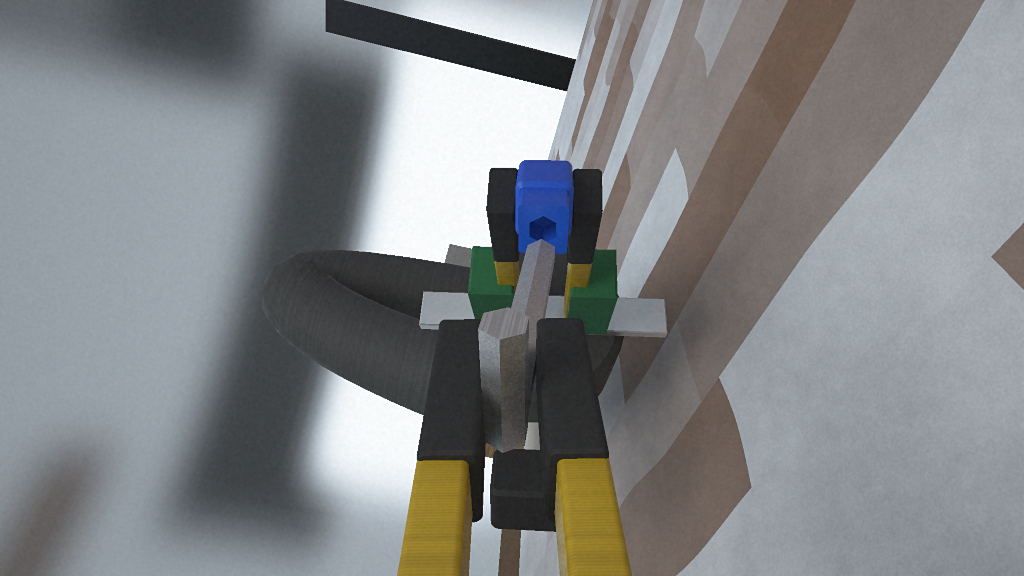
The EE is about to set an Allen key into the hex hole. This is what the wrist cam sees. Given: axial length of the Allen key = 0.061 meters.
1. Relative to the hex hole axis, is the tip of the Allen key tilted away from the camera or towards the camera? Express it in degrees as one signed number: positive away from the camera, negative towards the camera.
1
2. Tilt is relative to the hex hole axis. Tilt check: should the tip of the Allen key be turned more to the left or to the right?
left
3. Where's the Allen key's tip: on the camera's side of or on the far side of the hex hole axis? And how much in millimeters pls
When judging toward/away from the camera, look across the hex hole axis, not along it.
Far side, 2 mm
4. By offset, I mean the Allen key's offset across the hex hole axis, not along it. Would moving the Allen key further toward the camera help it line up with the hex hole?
Yes
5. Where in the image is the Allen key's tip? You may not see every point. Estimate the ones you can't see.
(541, 252)
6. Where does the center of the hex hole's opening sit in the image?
(543, 230)
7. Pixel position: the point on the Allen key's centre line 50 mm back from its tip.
(512, 388)
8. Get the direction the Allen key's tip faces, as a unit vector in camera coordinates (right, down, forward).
[0.15, -0.54, 0.83]
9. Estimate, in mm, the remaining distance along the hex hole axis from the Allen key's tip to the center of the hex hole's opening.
8 mm
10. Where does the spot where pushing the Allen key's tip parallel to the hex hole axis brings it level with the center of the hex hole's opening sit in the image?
(542, 236)
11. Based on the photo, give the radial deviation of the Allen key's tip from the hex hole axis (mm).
2 mm
